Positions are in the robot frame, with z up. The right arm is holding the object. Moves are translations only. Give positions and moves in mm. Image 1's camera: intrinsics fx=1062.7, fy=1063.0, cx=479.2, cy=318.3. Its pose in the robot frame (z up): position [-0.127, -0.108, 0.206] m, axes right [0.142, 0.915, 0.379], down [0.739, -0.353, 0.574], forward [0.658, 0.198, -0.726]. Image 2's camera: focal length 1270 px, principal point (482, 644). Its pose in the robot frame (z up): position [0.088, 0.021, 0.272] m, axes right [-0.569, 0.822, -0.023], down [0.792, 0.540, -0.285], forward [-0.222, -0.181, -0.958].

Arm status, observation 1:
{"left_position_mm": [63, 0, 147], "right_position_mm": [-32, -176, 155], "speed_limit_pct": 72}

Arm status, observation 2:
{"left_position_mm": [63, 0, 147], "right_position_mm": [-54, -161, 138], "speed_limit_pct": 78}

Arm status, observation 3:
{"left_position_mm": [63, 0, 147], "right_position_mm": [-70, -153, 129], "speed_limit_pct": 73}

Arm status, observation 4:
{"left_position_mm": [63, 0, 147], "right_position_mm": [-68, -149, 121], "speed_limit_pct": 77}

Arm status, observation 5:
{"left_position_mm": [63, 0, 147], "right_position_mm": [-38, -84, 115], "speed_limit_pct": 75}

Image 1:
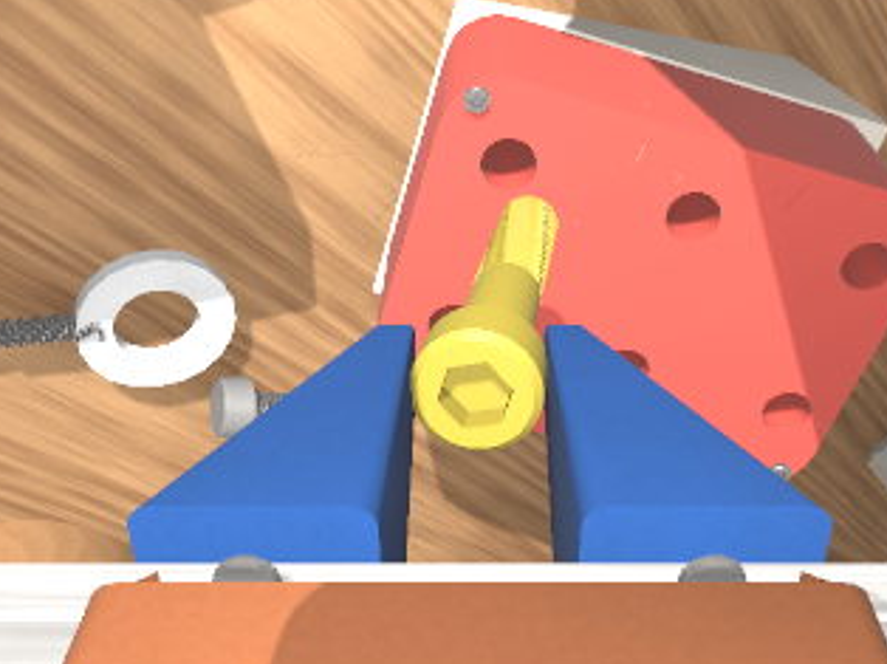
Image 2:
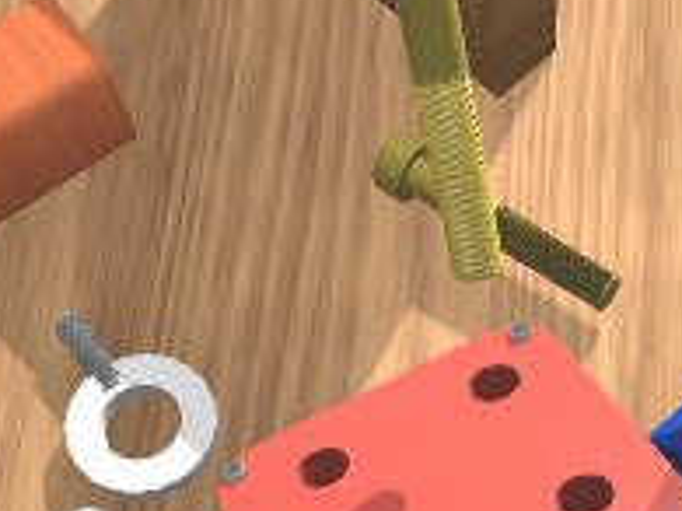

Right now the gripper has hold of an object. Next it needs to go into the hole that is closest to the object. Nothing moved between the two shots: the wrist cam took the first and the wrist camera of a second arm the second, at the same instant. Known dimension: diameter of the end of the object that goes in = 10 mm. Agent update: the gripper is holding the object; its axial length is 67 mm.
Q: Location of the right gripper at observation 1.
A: [-32, -176, 155]
